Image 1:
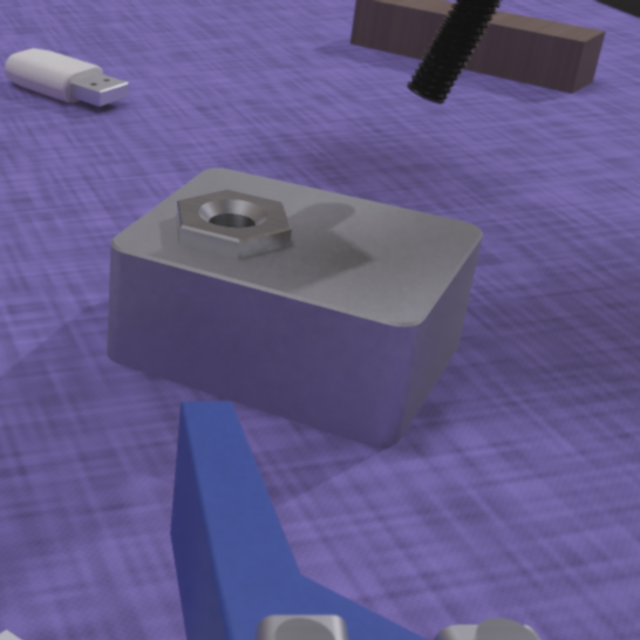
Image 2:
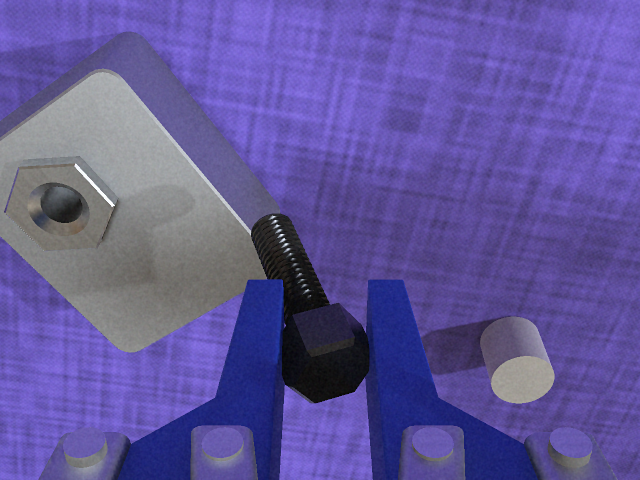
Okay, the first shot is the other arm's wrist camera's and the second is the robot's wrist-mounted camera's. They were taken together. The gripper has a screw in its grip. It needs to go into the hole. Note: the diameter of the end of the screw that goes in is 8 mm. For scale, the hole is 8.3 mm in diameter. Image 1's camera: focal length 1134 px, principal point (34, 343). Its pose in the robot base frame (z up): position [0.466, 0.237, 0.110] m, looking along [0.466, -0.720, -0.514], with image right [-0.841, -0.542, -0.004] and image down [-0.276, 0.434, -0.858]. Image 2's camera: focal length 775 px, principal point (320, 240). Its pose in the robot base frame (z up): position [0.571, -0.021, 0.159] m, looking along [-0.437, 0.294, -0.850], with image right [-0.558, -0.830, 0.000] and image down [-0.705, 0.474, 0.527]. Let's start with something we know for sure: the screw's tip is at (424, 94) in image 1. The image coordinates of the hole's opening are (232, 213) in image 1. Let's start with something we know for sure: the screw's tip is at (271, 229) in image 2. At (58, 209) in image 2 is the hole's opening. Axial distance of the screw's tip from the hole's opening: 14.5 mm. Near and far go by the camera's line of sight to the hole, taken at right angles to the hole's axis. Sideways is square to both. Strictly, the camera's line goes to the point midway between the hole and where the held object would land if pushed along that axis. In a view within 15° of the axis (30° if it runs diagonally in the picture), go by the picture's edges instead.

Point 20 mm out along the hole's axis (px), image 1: (243, 104)
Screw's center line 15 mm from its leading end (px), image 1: (468, 19)
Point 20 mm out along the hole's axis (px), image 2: (25, 266)
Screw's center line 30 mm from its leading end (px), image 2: (324, 353)
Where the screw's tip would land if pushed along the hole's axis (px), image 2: (275, 191)
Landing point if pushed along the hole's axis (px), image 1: (411, 167)
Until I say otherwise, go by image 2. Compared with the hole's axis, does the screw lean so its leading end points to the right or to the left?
Left
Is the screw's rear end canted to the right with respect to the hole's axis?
Yes
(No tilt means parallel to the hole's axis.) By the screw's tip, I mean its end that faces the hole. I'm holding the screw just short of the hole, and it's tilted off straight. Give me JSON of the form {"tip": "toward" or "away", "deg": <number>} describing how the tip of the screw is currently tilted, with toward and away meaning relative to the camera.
{"tip": "toward", "deg": 1.7}
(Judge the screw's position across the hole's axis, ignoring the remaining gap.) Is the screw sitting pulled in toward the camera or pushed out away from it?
Pulled in toward the camera, 20 mm.
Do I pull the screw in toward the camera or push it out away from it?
Push it out away from the camera, 20 mm.
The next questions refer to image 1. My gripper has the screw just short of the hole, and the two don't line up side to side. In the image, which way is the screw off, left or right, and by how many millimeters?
Right, 31 mm
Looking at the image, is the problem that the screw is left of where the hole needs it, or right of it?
It's right of it.
